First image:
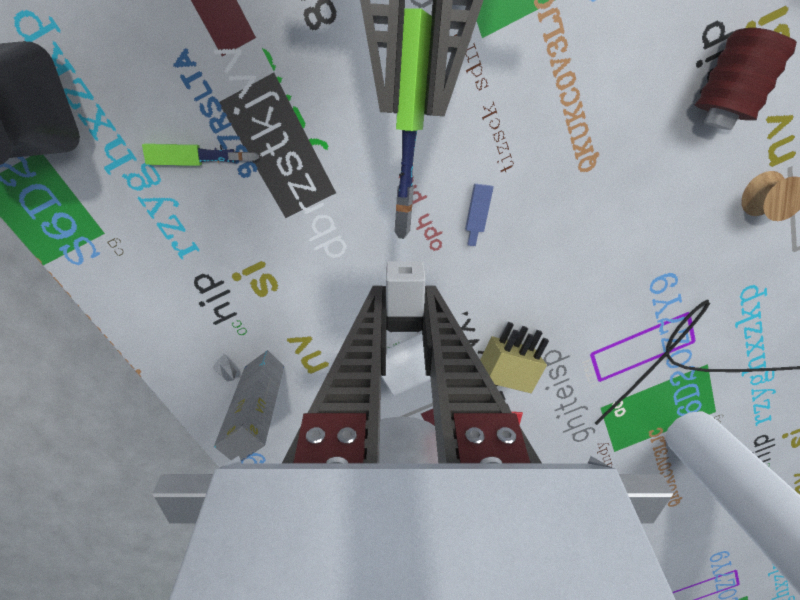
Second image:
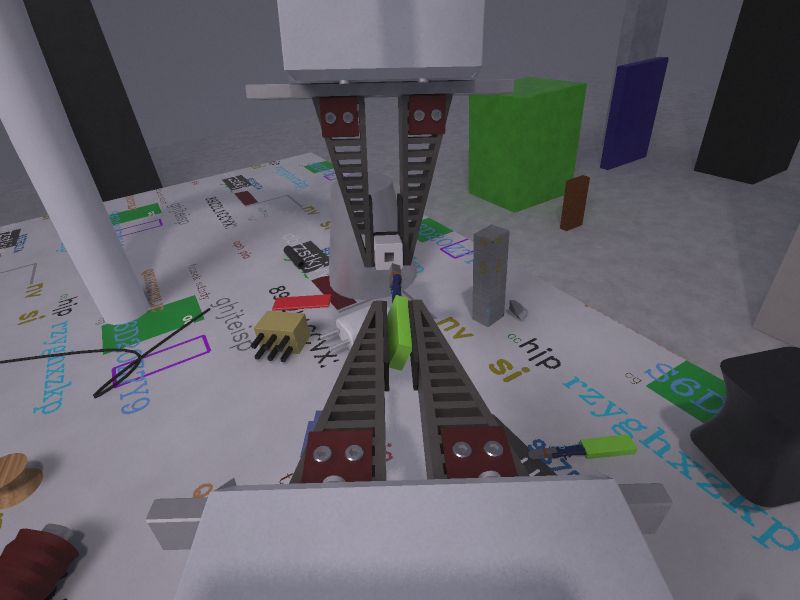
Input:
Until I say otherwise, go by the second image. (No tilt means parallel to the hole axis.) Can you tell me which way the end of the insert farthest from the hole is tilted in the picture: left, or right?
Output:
Left

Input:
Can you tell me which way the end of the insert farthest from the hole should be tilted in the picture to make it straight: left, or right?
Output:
Right

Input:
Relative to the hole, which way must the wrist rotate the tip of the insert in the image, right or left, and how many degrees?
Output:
Left, 5.6 degrees

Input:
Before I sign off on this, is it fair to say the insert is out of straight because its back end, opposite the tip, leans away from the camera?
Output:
Yes

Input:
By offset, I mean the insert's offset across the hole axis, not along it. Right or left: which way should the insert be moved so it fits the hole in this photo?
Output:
left
